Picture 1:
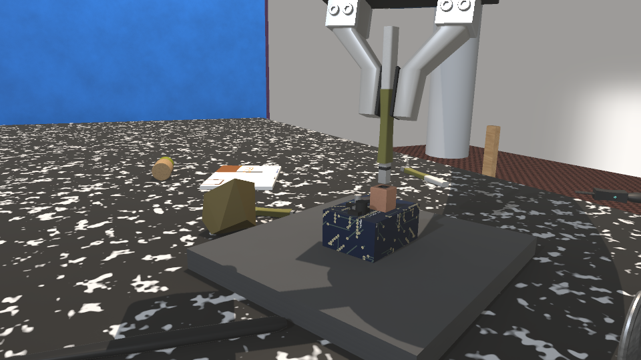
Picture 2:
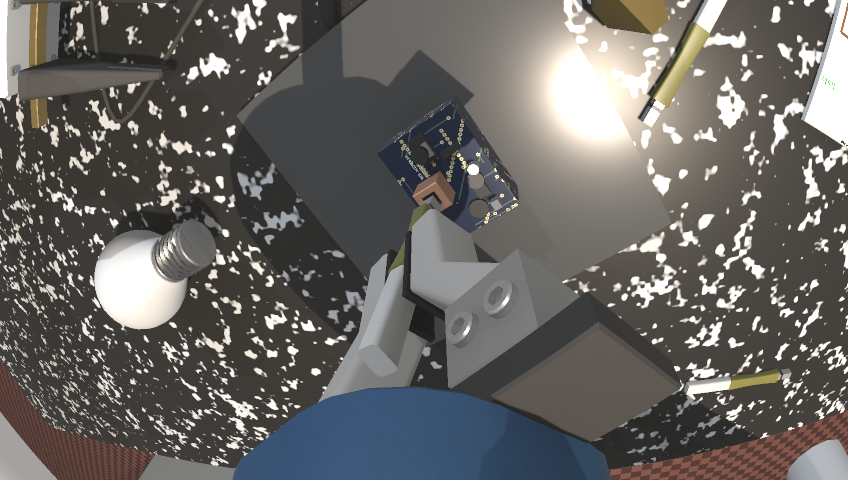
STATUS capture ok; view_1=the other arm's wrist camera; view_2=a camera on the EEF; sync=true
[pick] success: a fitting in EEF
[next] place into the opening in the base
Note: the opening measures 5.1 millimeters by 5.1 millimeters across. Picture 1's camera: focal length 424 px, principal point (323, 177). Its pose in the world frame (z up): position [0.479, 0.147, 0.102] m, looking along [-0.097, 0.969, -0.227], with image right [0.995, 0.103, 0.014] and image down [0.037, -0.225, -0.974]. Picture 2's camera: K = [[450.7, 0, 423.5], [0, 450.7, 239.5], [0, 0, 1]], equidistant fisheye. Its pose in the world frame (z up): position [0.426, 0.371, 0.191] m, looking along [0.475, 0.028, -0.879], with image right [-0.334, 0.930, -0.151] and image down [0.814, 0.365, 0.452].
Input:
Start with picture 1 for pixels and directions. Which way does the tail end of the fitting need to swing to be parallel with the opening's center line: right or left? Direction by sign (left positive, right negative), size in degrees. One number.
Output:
0
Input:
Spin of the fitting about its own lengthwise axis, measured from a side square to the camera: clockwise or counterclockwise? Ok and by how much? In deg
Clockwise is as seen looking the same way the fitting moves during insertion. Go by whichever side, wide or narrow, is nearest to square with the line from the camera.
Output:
Hard to tell from this view: probably between 76° clockwise and 22° clockwise. I'd look again from closer, or from another side.
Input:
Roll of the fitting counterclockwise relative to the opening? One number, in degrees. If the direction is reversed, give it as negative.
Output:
0
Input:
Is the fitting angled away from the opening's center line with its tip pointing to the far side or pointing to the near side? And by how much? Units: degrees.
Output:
0°
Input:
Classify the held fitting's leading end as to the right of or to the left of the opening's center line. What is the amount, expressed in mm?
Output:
Right, 0.1 mm
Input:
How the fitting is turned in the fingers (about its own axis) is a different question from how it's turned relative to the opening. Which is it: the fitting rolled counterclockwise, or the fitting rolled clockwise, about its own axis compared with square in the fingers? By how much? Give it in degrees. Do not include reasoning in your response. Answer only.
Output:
Clockwise, 14°
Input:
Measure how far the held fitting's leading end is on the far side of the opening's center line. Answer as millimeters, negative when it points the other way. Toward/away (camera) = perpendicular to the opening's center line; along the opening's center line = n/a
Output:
0.1
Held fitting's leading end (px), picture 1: (384, 182)
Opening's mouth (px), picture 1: (383, 186)
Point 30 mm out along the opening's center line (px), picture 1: (386, 131)
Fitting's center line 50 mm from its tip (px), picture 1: (388, 88)
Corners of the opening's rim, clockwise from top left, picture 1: (377, 186), (382, 185), (390, 186), (385, 188)
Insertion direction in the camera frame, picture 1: [-0.01, 0.97, 0.23]
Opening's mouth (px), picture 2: (432, 200)
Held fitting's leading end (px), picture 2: (431, 203)
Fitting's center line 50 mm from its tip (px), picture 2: (405, 279)
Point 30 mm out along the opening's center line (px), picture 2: (418, 239)
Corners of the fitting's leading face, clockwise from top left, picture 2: (422, 201), (433, 194), (440, 205), (430, 212)
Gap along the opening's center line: 2.3 mm
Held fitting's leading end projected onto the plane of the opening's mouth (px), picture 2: (432, 201)
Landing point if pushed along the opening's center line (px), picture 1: (383, 186)
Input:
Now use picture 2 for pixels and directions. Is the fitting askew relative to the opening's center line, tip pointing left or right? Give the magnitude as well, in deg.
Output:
0°
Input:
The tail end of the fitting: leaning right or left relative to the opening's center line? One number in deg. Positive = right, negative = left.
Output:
0
